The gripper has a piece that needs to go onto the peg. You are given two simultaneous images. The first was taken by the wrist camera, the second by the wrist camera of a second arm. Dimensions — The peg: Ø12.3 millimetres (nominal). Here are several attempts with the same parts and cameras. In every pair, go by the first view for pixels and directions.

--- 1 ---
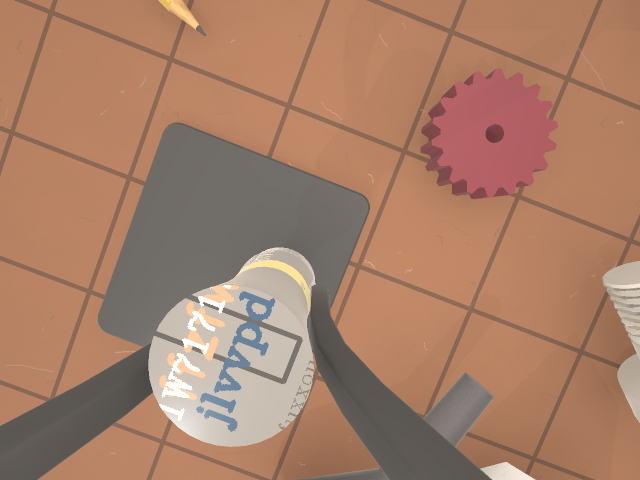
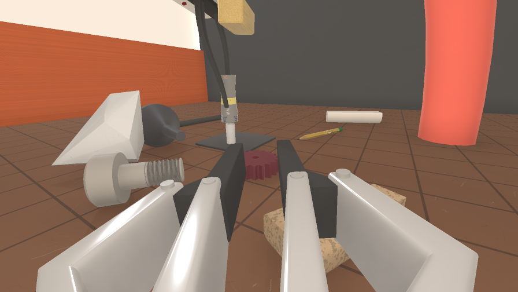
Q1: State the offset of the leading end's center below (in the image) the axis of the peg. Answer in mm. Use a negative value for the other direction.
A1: 0.0

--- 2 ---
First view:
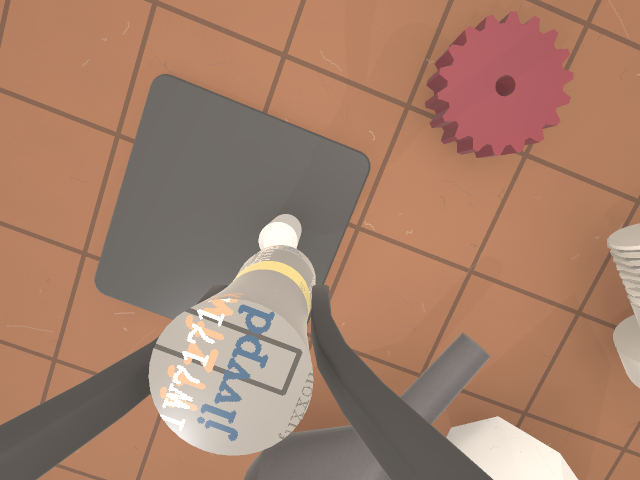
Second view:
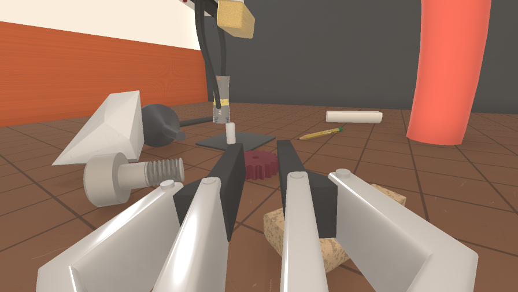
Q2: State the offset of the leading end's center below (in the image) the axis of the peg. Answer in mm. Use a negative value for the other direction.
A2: 11.7

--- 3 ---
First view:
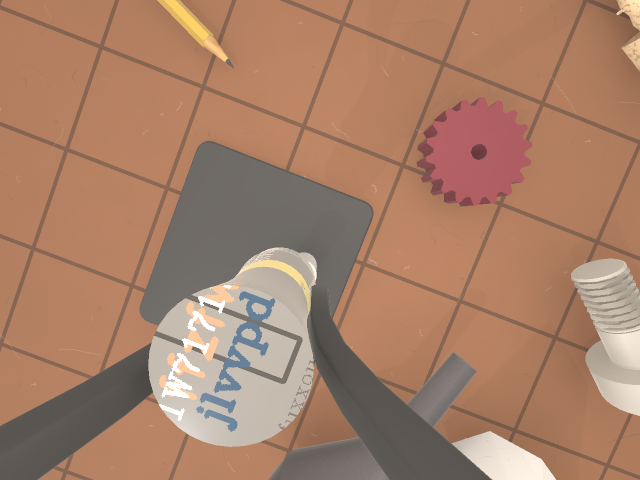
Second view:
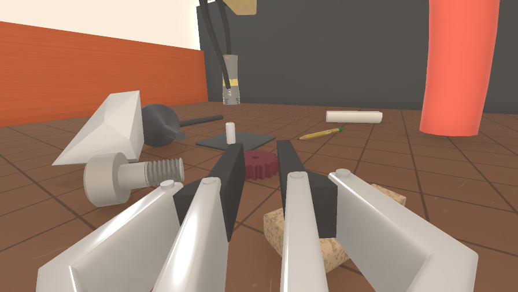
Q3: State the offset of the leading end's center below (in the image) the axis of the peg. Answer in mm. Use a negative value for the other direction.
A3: -2.2
